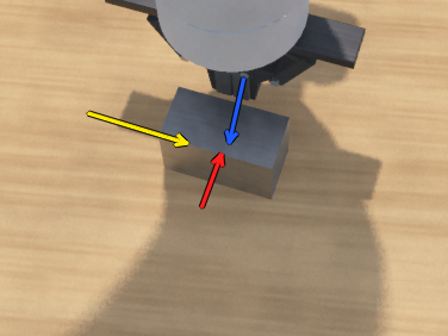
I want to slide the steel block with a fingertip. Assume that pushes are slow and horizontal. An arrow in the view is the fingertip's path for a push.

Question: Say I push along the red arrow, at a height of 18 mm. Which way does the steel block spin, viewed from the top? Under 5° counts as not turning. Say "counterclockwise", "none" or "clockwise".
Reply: none
